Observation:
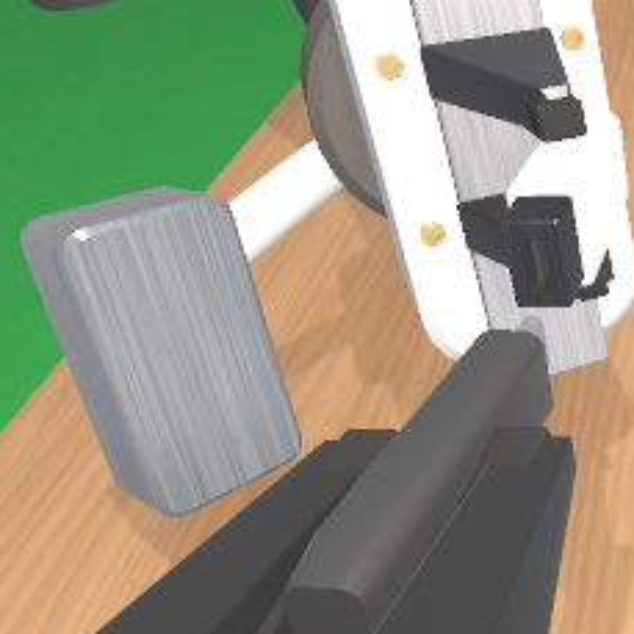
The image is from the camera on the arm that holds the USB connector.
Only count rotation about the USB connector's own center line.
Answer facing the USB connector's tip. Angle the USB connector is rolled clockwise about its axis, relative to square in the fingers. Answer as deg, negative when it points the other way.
0
